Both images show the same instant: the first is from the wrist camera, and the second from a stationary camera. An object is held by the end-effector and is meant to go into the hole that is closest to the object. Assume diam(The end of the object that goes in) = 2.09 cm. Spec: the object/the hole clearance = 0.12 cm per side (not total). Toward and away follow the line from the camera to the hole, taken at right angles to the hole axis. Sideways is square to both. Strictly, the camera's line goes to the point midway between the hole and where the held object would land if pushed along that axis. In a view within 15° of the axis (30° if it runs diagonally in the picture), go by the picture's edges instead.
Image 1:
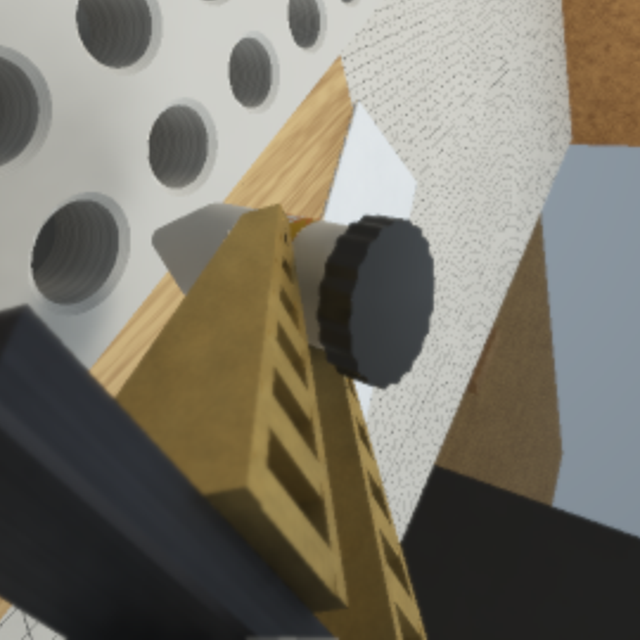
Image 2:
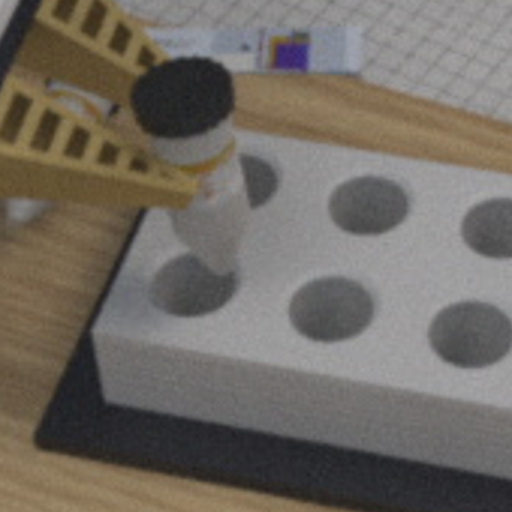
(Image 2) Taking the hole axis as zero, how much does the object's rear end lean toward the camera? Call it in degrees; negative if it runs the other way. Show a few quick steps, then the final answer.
If it were straight, the object would be seen about 41° from end-on
It's seen about 47° from end-on
Its rear end leans 47 - 41 = 6° away from the camera, so its leading end points toward the camera
Answer: -6

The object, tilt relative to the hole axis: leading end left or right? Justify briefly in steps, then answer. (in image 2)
Leading end at (223, 268)
50 mm back along its center line: (190, 128)
If it were straight, that would be at (207, 139)
The difference has a component of 15.9 px left
At about 3.98 px/mm, that's 15.9 / 3.98 = 4.0 mm
Its rear end leans asin(4.0 / 50) = 5° that way, so its leading end points right
Answer: right

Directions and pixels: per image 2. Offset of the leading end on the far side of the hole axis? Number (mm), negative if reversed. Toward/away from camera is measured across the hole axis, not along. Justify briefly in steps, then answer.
Image 2: leading end at (223, 268), hole at (193, 279)
Image 1: leading end at (160, 238), hole at (83, 252)
Let g be the gap along the axis, d the offset away from image 2's camera, and s the offset to the right in image 2
s ≈ 8.4 mm
In image 2 it looks 1.6 mm out along the axis: 0.65 g + 0.76 d - 0.01 s = 1.6
In image 1 it looks 15.8 mm out along the axis: 0.62 g - 0.77 d + 0.14 s = 15.8
Solving: g = 12.8 mm, d = -8.7 mm
Answer: -8.7
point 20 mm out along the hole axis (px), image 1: (143, 265)
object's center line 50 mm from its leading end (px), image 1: (329, 283)
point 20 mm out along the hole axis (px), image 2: (186, 231)
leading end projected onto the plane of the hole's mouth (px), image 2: (226, 299)
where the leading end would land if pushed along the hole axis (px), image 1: (124, 231)

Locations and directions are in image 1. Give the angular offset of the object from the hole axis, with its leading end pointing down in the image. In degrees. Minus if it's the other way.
-3

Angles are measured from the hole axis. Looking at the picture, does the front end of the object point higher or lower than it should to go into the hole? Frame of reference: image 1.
higher

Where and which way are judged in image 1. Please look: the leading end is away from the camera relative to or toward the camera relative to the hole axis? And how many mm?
away, 10.3 mm

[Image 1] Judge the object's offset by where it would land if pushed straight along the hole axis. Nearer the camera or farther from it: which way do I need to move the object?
Nearer the camera.
